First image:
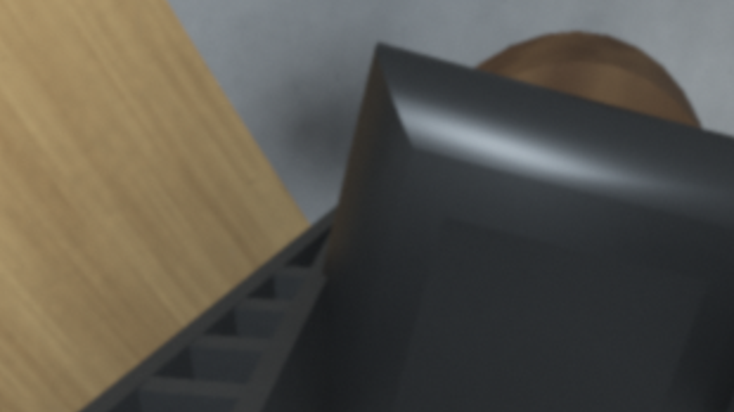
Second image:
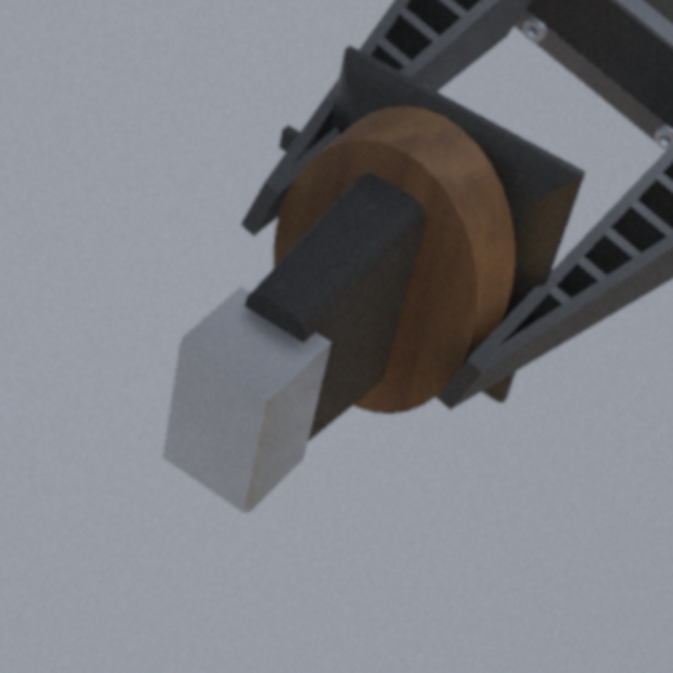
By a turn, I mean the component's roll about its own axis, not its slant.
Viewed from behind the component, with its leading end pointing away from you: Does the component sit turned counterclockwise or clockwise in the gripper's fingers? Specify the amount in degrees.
clockwise, 15 deg
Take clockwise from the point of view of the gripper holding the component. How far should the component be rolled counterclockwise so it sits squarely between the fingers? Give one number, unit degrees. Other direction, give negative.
15
